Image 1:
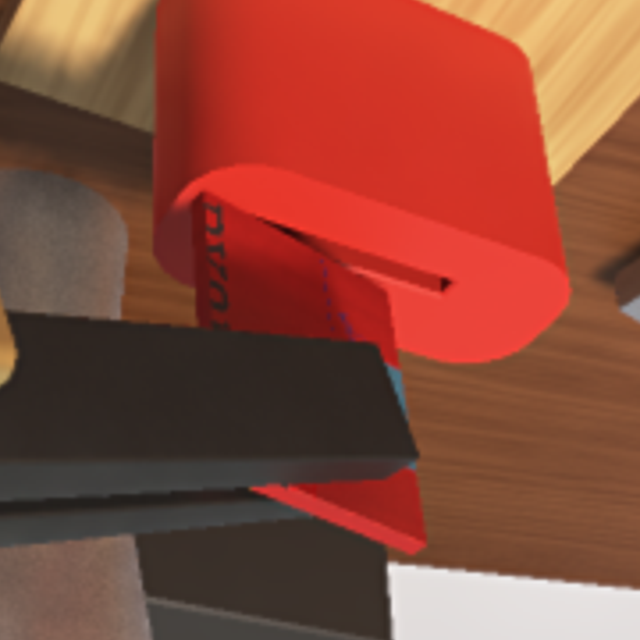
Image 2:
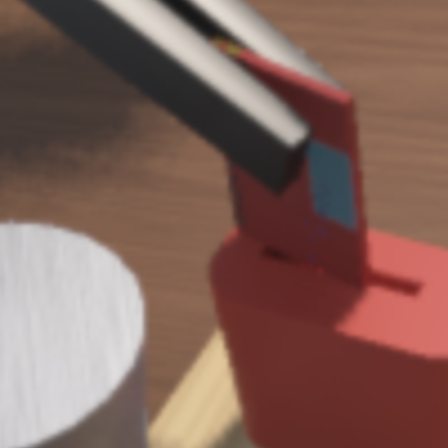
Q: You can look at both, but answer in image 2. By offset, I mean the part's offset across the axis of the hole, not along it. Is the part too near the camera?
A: No
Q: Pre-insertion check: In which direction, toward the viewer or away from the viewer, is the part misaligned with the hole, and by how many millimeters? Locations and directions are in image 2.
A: Away from the viewer, 3.0 mm
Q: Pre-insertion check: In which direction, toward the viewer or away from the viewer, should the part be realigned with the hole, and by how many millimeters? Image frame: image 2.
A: Toward the viewer, 3.0 mm
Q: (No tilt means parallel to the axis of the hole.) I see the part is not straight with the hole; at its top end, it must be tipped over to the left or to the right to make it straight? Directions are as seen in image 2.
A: It must be tipped to the left.
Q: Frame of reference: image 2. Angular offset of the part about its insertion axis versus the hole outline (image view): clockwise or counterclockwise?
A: clockwise
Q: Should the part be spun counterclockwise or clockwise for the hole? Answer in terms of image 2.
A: Counterclockwise
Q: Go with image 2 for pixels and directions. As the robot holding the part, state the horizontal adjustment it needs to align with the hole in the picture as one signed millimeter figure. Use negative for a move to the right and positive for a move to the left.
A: -5.2 mm
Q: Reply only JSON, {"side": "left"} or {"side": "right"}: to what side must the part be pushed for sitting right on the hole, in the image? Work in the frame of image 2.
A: {"side": "right"}
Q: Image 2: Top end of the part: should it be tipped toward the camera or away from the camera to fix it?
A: toward
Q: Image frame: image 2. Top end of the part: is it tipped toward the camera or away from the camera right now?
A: away
